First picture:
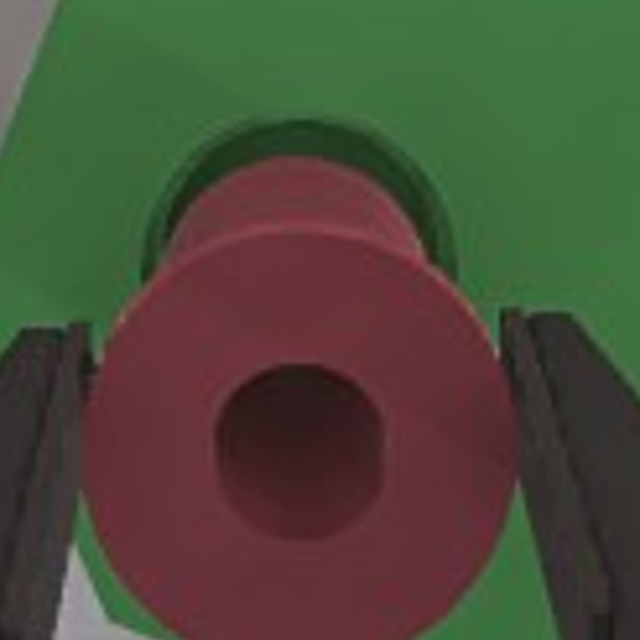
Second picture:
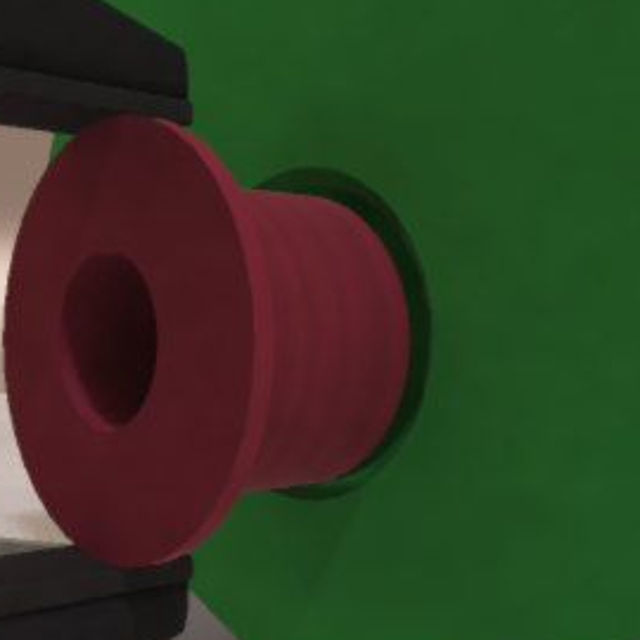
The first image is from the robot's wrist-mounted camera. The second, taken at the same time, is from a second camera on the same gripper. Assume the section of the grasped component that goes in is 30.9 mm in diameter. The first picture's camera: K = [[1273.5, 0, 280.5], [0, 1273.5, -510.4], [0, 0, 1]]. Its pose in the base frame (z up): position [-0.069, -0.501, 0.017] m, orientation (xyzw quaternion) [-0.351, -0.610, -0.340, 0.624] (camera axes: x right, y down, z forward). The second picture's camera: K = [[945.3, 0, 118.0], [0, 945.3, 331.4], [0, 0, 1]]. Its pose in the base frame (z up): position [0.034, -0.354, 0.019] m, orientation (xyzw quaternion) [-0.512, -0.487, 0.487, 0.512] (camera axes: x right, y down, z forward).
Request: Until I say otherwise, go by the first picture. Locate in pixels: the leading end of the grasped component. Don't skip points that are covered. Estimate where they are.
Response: (294, 292)
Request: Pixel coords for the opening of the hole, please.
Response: (299, 270)
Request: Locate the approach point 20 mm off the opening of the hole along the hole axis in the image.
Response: (303, 390)
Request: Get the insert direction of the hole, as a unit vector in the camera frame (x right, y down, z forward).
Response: [-0.01, 0.01, 1.00]
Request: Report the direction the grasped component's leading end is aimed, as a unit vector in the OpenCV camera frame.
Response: [-0.01, 0.01, 1.00]
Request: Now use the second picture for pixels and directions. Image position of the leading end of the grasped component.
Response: (293, 339)
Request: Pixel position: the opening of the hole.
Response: (295, 333)
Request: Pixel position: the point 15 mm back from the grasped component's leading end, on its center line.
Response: (183, 340)
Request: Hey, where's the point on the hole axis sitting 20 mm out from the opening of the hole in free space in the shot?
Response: (147, 334)
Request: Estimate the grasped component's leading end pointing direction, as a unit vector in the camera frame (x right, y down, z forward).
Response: [0.83, 0.00, 0.56]
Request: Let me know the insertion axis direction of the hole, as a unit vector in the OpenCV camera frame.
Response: [0.83, 0.00, 0.56]
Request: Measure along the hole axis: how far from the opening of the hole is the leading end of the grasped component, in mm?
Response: 1.7 mm
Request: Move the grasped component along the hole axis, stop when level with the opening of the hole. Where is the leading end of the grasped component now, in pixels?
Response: (305, 339)
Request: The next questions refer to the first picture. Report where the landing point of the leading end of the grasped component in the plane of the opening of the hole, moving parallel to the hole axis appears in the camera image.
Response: (294, 283)
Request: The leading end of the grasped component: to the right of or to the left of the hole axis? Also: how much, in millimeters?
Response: 0.6 mm left
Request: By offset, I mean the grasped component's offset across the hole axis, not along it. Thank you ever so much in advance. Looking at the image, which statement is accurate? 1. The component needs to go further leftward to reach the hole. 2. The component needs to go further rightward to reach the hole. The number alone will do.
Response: 2
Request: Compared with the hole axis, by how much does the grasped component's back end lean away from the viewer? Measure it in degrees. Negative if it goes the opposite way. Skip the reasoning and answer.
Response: 0
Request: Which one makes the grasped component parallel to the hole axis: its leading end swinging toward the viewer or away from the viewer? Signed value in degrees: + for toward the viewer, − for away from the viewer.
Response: 0
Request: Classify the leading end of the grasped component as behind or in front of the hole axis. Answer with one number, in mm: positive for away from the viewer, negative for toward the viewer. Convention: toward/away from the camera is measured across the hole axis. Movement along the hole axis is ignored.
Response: +1.5
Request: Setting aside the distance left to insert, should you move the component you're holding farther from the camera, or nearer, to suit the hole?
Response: Nearer
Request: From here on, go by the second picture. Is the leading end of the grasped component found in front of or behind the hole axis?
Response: in front
